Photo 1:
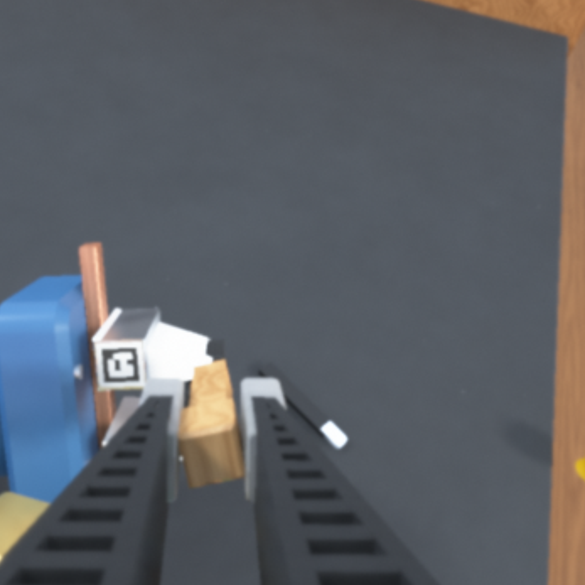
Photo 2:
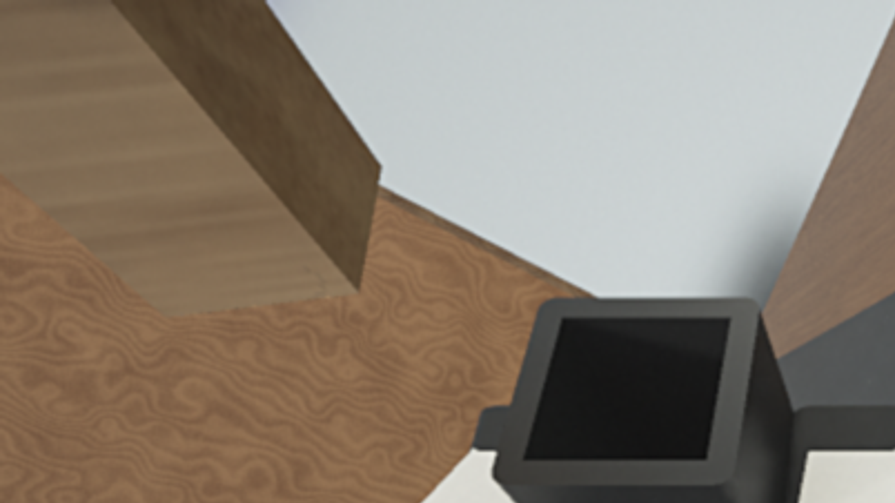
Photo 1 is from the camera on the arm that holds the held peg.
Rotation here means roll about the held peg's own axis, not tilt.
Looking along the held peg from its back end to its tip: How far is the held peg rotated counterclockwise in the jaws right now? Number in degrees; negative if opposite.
13

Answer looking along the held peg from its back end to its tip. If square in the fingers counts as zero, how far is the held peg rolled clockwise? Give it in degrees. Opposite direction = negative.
-13

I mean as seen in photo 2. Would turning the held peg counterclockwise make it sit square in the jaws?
No

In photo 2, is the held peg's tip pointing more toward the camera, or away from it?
Away

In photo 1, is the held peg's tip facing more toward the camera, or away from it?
Away

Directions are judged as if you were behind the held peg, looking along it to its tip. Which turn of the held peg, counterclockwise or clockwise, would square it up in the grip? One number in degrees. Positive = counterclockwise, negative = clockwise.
-13
